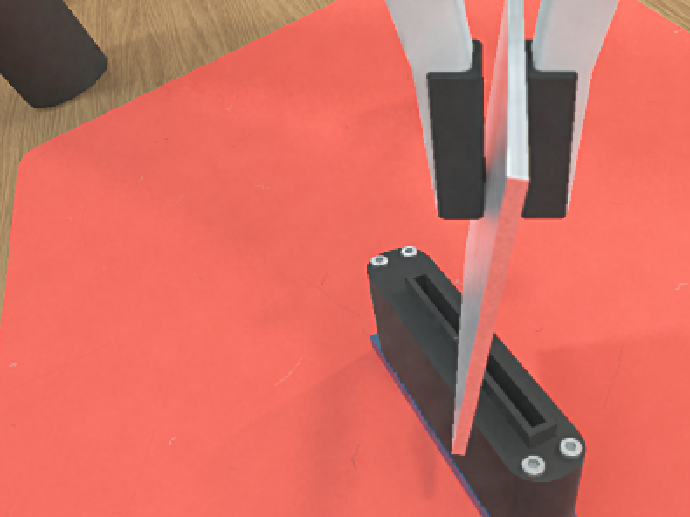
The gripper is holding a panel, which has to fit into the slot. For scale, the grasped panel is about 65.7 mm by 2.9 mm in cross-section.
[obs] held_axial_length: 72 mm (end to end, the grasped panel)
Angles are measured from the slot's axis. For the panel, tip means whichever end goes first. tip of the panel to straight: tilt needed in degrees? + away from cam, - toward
-7°

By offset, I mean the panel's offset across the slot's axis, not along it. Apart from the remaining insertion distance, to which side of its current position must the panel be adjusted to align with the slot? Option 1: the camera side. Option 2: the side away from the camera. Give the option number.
2

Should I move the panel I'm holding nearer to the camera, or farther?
I should move it farther.

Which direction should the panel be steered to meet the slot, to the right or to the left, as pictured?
It should be steered to the right.

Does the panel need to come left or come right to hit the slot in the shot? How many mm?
Right, 2.1 mm

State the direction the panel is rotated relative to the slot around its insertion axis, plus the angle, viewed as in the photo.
clockwise, 30°

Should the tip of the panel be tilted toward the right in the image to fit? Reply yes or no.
yes

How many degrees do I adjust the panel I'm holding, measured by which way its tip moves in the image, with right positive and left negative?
8°

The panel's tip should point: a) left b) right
b
